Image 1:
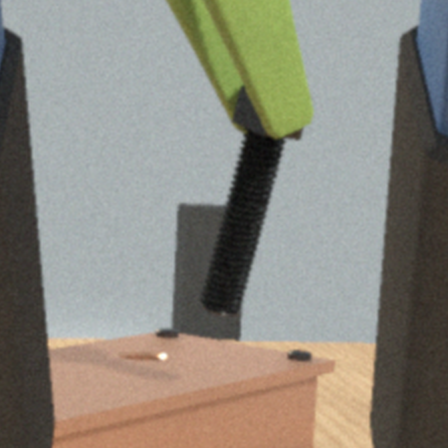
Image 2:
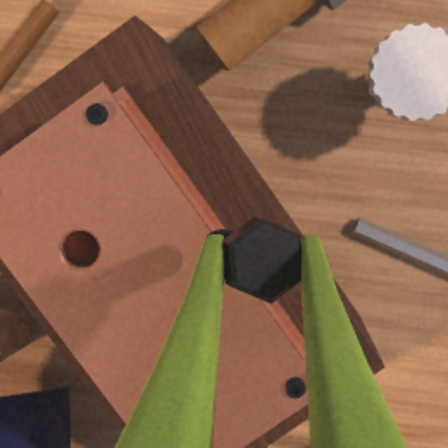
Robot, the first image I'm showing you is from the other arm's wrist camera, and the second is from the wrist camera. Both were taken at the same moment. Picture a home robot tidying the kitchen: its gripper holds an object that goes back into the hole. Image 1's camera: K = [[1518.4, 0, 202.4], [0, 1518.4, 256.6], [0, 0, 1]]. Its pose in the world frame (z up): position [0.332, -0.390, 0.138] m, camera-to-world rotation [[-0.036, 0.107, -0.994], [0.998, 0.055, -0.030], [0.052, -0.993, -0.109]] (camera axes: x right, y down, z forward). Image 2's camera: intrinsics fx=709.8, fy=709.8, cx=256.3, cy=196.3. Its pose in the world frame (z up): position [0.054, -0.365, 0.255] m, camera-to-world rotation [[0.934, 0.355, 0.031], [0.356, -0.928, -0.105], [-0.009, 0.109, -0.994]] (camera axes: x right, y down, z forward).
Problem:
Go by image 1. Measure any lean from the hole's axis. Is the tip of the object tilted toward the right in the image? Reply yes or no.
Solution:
no
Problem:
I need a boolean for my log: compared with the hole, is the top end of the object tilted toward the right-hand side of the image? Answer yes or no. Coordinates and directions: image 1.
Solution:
yes
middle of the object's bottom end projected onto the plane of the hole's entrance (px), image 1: (215, 390)
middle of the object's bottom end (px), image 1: (219, 308)
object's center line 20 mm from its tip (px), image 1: (246, 207)
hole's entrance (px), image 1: (141, 355)
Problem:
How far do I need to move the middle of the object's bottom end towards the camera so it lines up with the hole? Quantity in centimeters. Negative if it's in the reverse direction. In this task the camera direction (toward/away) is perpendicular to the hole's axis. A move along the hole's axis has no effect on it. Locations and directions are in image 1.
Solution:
-3.24
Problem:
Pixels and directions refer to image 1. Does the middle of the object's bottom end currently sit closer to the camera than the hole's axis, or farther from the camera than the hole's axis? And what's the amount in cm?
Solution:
3.24 cm closer
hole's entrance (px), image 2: (79, 249)
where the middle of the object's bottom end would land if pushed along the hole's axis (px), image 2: (223, 235)
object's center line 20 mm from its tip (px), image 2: (239, 252)
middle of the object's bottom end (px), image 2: (220, 246)
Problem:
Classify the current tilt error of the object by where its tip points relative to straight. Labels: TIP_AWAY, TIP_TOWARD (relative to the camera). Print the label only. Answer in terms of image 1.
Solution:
TIP_AWAY
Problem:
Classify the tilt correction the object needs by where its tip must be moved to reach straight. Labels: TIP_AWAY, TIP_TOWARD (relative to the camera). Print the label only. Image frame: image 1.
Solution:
TIP_TOWARD
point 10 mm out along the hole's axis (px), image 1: (144, 308)
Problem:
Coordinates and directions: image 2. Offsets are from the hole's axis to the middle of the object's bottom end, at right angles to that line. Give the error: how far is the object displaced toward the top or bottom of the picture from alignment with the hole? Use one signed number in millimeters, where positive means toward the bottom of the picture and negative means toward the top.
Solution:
-3.6 mm
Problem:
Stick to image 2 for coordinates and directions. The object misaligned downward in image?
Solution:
No
